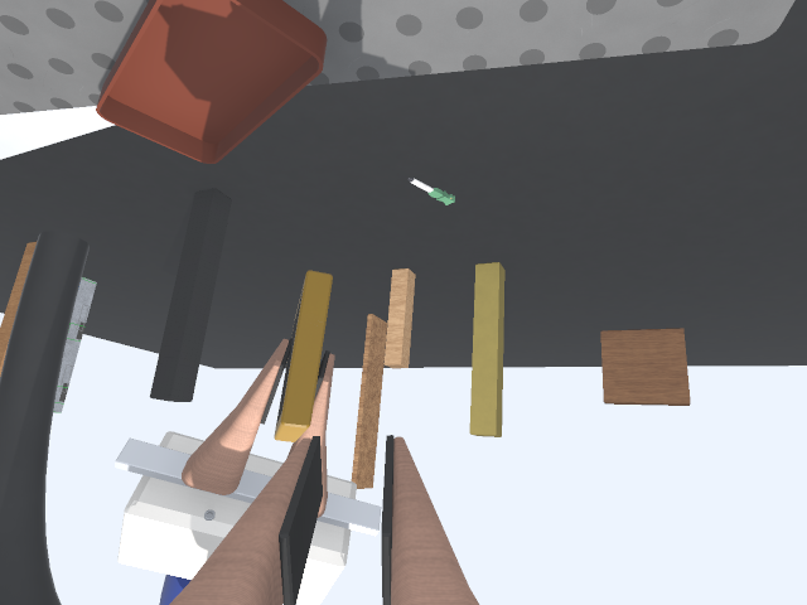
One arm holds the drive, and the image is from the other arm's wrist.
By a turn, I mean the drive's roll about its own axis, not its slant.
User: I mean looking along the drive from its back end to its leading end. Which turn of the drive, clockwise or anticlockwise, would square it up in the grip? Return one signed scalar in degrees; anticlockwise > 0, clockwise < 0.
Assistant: 9
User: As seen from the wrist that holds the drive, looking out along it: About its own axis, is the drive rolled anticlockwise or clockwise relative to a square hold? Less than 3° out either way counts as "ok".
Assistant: clockwise
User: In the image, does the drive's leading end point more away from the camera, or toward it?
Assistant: toward
